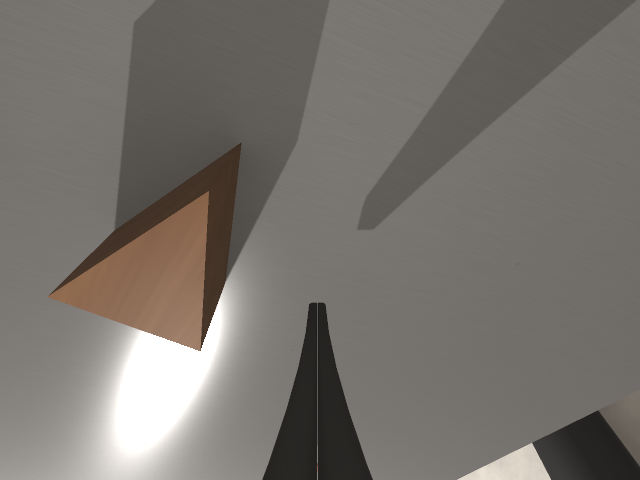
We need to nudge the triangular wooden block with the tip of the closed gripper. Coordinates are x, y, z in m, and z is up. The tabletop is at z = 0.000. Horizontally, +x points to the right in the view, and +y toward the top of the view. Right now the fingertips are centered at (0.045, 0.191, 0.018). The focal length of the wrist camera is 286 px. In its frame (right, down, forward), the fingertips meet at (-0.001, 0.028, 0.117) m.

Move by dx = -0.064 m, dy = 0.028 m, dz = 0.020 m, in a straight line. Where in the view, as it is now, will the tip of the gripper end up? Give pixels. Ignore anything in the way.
(97, 300)

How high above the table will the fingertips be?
0.039 m

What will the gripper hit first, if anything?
The triangular wooden block
